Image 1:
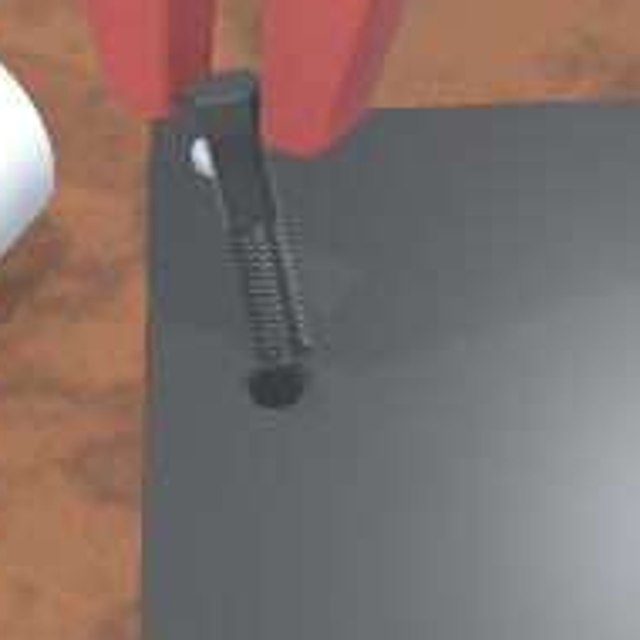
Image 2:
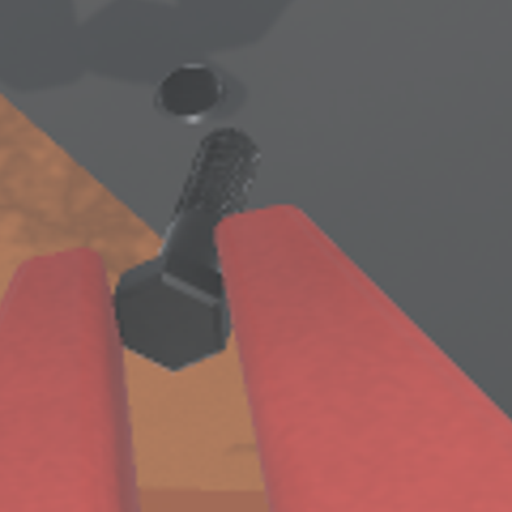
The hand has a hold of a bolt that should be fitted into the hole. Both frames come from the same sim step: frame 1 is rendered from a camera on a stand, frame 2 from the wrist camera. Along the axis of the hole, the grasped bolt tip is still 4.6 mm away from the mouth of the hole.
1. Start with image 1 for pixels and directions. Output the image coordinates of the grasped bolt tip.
[284, 354]
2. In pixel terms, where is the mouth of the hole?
[275, 384]
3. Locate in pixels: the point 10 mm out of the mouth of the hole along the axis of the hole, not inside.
[263, 276]
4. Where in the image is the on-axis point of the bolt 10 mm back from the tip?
[253, 219]
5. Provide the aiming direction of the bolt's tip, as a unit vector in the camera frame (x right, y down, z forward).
[0.15, 0.84, 0.53]
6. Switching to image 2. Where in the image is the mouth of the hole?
[190, 95]
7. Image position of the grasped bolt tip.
[229, 152]
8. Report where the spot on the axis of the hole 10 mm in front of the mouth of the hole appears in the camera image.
[209, 199]
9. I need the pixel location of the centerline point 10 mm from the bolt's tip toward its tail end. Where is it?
[199, 235]
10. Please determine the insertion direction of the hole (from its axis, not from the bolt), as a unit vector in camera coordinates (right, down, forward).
[-0.03, -0.73, 0.68]
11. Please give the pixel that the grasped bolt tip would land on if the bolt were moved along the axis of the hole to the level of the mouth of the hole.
[220, 105]
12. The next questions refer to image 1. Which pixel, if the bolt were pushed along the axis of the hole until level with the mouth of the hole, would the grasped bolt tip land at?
[289, 403]
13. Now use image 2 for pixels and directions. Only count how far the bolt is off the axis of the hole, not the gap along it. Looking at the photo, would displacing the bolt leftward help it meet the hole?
Yes
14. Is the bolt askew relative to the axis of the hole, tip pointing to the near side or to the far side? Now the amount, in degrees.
15° to the far side
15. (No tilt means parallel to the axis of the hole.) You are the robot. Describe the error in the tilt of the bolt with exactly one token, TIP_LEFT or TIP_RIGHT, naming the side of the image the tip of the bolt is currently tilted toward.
TIP_RIGHT
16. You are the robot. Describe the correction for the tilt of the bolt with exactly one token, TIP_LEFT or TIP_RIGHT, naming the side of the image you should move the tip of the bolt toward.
TIP_LEFT
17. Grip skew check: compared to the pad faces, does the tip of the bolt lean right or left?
right
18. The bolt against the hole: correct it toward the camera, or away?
toward the camera
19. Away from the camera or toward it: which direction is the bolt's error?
Away from the camera.
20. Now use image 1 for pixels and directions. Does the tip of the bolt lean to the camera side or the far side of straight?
It leans to the camera side, by 21°.
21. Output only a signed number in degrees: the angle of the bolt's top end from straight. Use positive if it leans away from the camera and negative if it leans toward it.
21
